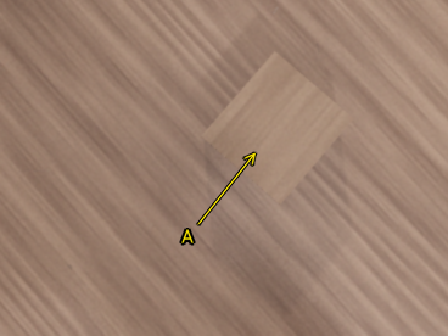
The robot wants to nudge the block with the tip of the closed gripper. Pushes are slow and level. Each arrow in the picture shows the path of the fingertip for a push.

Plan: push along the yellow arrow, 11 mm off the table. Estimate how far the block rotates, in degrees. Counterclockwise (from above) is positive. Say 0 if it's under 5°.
0
